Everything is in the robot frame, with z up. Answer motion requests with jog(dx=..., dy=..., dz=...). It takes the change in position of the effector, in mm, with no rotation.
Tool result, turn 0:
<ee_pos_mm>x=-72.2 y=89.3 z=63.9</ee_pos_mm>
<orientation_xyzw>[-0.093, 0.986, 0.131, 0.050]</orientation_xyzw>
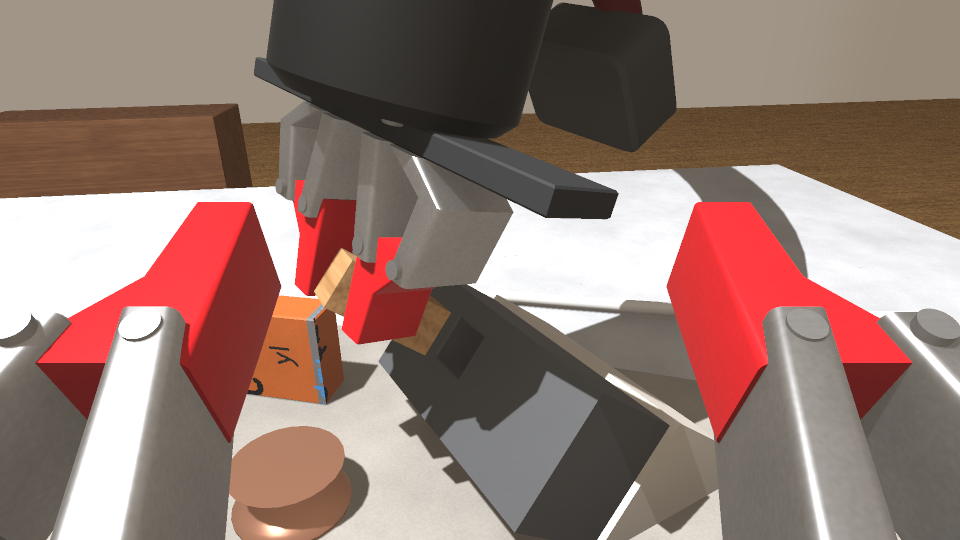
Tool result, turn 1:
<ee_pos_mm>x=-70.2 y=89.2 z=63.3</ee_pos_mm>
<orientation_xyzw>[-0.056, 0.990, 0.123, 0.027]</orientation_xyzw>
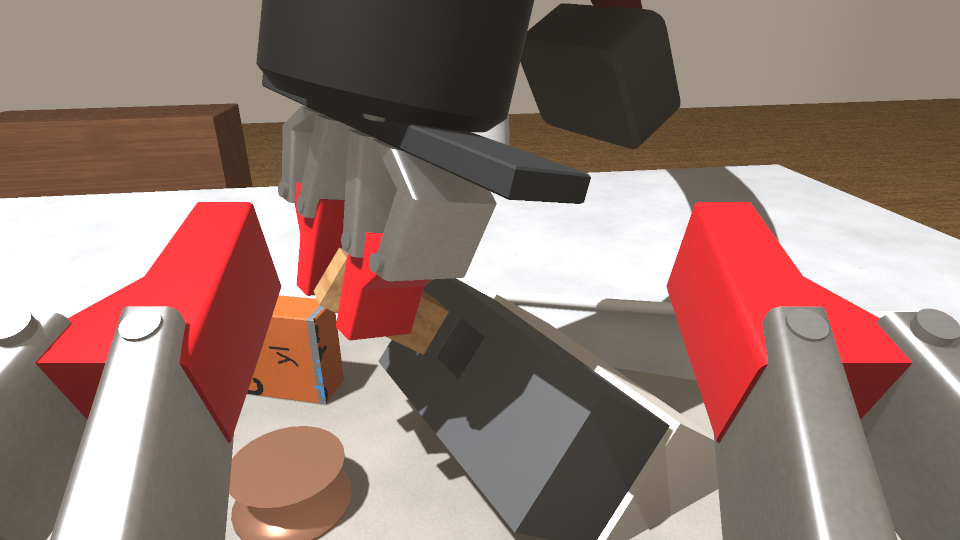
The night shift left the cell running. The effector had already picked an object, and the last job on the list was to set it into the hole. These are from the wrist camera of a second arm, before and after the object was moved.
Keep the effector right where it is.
jog(dx=0.0, dy=0.0, dz=0.0)
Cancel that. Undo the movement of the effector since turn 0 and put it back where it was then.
jog(dx=-2.0, dy=0.1, dz=0.6)
